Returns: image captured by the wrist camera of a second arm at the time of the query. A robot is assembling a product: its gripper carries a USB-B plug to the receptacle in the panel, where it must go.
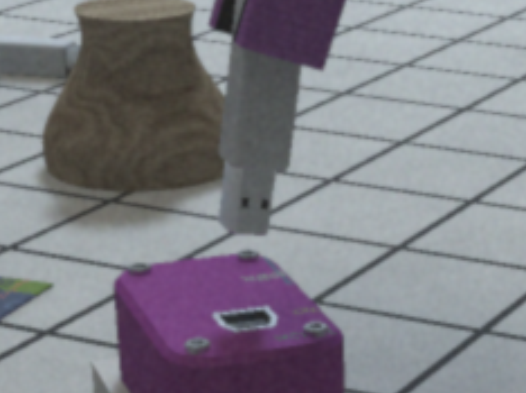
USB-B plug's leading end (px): (245, 230)
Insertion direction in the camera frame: [-0.02, 0.92, 0.39]
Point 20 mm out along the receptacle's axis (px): (242, 211)
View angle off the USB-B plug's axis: 77 degrees
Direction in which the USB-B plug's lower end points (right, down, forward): [-0.16, 0.94, 0.29]
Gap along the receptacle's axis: 0.0144 m
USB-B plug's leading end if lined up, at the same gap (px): (243, 241)
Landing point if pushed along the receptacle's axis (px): (248, 306)

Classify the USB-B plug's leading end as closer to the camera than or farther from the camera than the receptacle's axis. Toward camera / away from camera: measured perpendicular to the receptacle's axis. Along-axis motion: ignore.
Farther

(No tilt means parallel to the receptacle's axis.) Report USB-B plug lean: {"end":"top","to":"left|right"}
{"end":"top","to":"right"}

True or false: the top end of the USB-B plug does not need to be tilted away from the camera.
True

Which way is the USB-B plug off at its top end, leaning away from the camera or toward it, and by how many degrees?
Away from the camera, 5°
